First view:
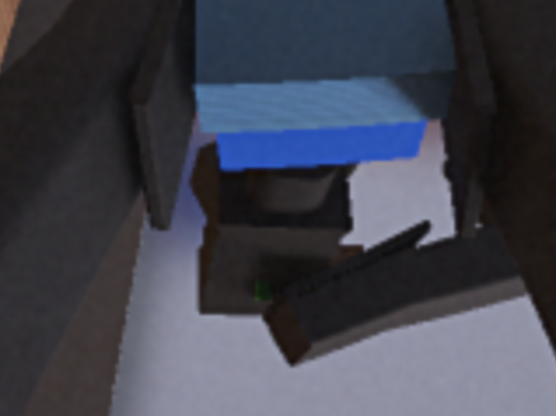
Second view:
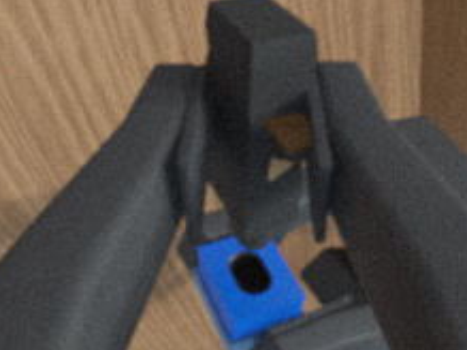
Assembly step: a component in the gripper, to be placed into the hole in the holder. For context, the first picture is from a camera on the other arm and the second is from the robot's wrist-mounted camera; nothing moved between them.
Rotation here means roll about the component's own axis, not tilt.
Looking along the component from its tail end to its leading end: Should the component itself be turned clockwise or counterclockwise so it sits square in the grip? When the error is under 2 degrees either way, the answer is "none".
Clockwise
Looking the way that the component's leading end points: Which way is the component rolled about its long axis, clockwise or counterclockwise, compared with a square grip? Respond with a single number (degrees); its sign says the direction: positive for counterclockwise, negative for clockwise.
27.2
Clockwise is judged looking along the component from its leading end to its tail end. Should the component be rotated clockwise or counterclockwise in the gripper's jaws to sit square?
Counterclockwise
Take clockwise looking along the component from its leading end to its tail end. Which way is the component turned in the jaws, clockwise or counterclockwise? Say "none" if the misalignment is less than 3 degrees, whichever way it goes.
Clockwise
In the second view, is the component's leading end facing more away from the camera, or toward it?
Away
